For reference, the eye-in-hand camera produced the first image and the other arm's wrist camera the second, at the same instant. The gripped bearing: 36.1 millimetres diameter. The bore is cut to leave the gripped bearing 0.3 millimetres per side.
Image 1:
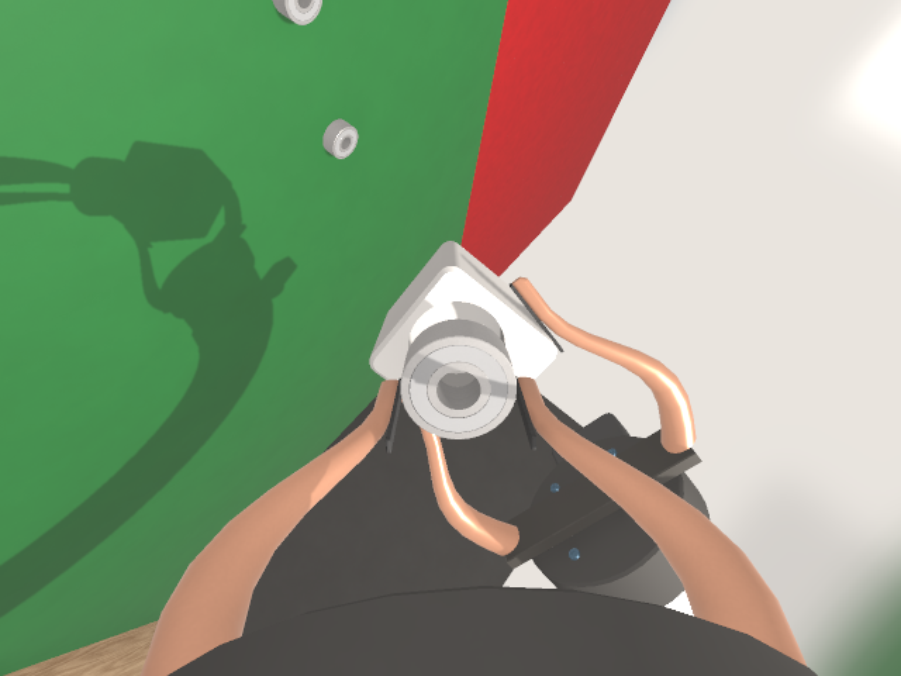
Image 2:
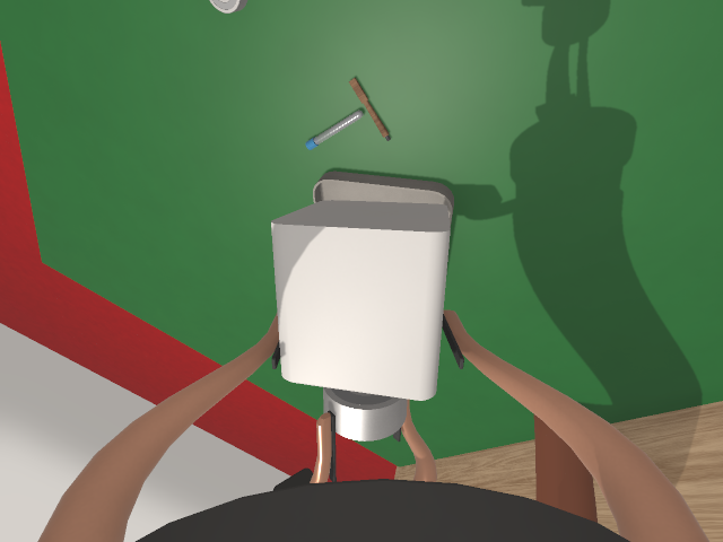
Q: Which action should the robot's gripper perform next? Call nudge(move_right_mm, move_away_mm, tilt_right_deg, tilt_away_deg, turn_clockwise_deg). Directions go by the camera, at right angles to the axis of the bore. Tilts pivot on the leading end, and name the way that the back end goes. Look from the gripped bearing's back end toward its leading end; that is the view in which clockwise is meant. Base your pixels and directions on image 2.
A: nudge(-0.1, 0.0, 0, 0, 0)
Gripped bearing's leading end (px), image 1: (457, 369)
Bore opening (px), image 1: (456, 347)
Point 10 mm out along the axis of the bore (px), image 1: (457, 358)
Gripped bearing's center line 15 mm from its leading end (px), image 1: (458, 390)
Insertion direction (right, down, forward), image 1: [-0.01, -0.36, 0.93]
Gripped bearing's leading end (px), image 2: (365, 380)
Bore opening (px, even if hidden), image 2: (365, 342)
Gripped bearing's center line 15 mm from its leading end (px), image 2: (365, 409)
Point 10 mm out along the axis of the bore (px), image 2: (365, 364)
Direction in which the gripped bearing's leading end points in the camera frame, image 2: [0.01, -0.95, -0.31]
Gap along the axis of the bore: 18 mm
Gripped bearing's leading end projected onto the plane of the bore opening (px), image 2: (366, 342)
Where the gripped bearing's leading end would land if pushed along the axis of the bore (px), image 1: (456, 348)
